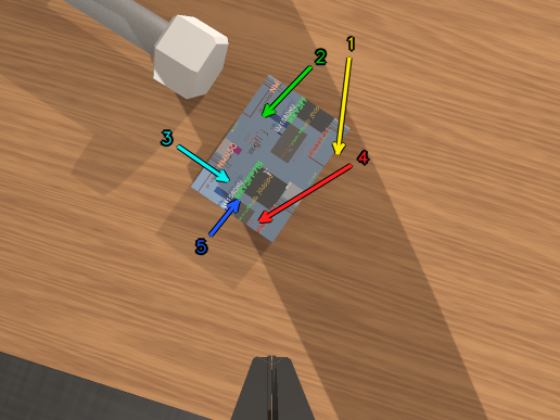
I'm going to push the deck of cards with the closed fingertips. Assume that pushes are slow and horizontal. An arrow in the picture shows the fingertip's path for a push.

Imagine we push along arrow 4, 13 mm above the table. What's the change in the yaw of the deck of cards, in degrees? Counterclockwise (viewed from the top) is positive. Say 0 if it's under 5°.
-17
